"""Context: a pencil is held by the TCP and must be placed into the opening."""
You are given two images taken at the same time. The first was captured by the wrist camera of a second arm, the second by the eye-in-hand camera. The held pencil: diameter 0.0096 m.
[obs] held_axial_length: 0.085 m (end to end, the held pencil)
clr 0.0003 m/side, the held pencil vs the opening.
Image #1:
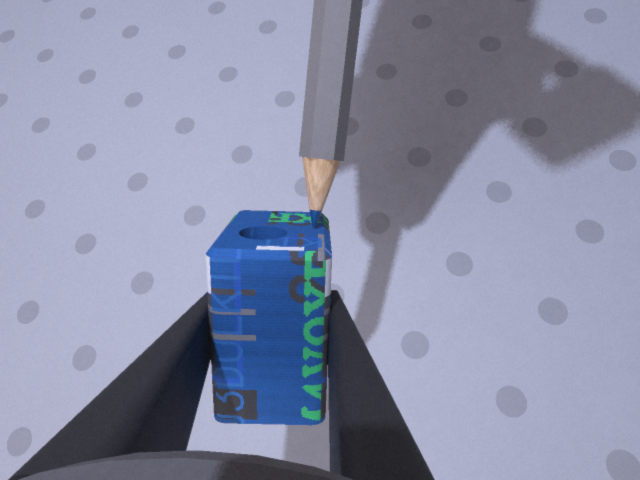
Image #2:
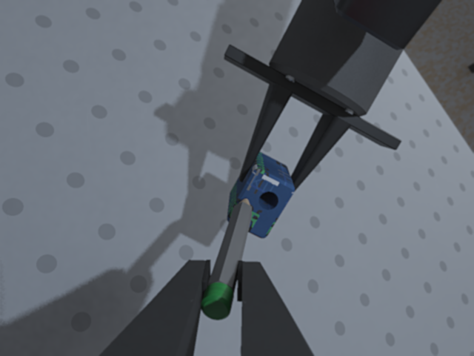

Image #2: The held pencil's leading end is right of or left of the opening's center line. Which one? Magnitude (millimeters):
11.2 mm left
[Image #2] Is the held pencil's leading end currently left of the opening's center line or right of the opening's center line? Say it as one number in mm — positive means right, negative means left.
-11.2
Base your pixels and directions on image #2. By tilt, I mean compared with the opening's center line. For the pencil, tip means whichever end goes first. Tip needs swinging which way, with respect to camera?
Away from the camera.
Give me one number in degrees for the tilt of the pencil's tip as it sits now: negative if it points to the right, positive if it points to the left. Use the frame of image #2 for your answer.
-7°
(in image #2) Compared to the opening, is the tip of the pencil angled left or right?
Right.
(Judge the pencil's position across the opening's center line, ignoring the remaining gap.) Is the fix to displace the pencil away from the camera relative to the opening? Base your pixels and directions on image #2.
Yes
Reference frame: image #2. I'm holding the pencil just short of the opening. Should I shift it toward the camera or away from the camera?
I should shift it away from the camera.
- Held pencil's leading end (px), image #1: x=314, y=225
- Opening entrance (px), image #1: x=263, y=232
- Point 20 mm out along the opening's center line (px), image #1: x=262, y=135
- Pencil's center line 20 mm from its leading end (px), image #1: x=324, y=132
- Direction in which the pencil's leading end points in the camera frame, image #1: [-0.11, 0.97, 0.20]
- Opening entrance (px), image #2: x=268, y=200
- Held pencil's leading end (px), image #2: x=246, y=198
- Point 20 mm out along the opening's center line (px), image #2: x=270, y=216
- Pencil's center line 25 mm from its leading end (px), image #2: x=240, y=220
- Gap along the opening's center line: 0.7 mm
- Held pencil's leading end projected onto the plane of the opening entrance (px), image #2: x=246, y=197
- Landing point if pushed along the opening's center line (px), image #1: x=314, y=228
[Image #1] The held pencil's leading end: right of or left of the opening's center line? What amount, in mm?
10.9 mm right
